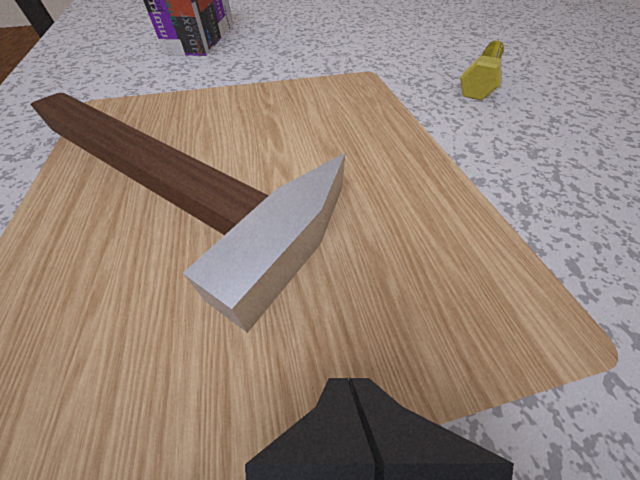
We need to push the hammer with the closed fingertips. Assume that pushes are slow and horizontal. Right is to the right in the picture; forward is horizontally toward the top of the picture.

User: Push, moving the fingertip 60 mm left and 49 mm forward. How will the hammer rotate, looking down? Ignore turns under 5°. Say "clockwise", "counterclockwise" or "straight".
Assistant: clockwise

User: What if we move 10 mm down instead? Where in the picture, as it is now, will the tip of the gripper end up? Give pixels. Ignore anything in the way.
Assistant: (346, 392)

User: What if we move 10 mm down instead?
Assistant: (346, 392)

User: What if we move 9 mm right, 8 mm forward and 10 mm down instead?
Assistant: (368, 370)
